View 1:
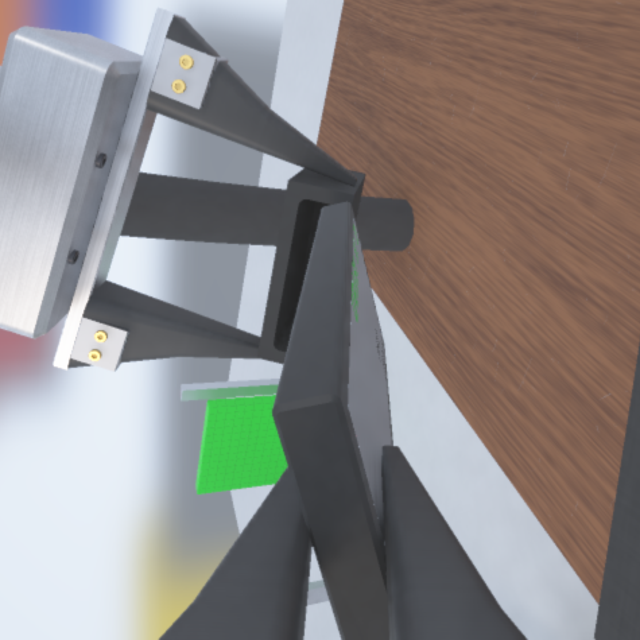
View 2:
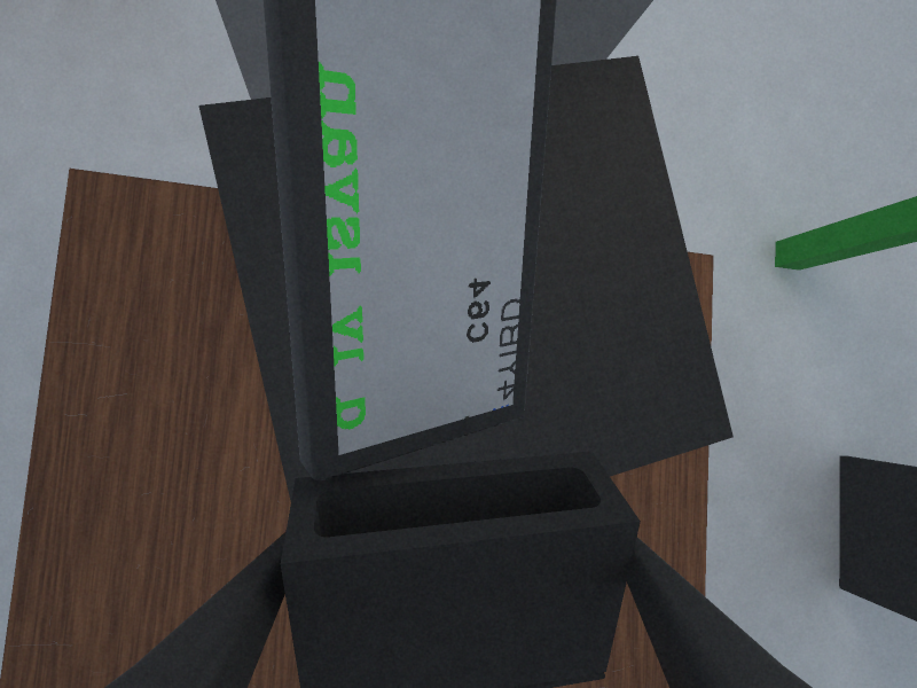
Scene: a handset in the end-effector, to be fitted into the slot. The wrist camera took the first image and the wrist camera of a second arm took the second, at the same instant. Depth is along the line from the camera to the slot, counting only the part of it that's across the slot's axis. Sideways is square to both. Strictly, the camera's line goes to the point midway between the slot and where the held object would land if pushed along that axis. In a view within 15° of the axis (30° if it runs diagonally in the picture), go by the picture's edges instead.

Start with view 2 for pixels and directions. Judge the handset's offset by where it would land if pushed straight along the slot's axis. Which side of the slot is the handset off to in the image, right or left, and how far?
Left, 8.2 mm
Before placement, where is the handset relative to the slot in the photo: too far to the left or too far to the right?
It's too far to the left.
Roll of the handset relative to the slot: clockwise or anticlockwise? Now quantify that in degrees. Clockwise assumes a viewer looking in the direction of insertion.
24° anticlockwise
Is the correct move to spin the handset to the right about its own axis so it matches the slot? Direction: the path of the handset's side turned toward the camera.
No
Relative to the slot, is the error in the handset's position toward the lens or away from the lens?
Away from the lens
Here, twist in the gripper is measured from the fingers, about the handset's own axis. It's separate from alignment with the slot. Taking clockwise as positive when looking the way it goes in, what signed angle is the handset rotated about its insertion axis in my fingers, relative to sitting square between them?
-14°
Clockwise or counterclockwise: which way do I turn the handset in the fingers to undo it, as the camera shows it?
clockwise
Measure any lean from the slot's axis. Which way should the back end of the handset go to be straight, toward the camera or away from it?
Toward the camera, by 6°.
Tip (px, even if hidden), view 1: (354, 279)
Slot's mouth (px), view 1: (303, 280)
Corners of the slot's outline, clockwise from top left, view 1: (299, 197), (336, 205), (306, 357), (272, 349)
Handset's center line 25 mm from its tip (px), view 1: (353, 309)
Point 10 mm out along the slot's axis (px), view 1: (297, 289)
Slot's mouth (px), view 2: (460, 498)
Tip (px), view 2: (423, 437)
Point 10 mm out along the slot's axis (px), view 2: (461, 458)
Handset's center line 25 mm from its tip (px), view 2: (424, 333)
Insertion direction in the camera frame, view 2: [-0.03, 0.91, 0.41]
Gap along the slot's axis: 3.4 mm
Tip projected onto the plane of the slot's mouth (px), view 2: (423, 450)
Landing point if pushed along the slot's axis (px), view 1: (355, 276)
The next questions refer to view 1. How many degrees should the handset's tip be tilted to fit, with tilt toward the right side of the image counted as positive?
6°
